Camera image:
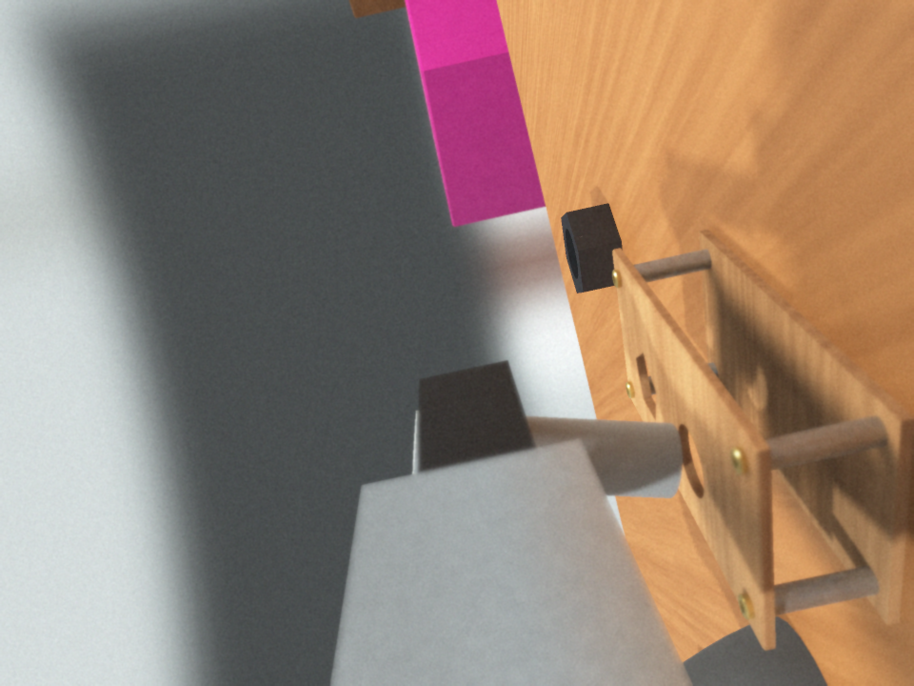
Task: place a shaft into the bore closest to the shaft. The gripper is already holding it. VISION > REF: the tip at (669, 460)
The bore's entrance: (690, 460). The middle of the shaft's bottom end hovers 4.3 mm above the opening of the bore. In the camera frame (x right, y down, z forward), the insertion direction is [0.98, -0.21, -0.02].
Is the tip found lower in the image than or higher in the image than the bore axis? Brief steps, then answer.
Tip at (669, 460), bore at (690, 460)
Gap along the axis ≈ 4.3 mm
Pushed straight in, it lands at (689, 456)
Its miss has a component of 5.0 px up in the image
Scale that way ≈ 4.96 px/mm
Offset = 5.0 / 4.96 = 1.0 mm
Answer: Higher

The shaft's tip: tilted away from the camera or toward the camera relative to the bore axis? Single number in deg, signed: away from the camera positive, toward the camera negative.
8

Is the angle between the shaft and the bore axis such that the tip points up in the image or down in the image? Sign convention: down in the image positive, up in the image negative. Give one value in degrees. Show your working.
Tip at (669, 460)
50 mm back along its center line: (426, 449)
If it were straight, that would be at (432, 510)
The difference has a component of 59.7 px up in the image
At about 4.95 px/mm, that's 59.7 / 4.95 = 12.1 mm
Its back end leans asin(12.1 / 50) = 14° that way, so its tip points down in the image
Answer: 14
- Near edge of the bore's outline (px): (699, 459)
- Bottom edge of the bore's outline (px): (700, 498)
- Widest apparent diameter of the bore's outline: 77 px
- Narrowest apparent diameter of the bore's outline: 17 px
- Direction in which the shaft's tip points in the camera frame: [1.00, 0.05, 0.07]
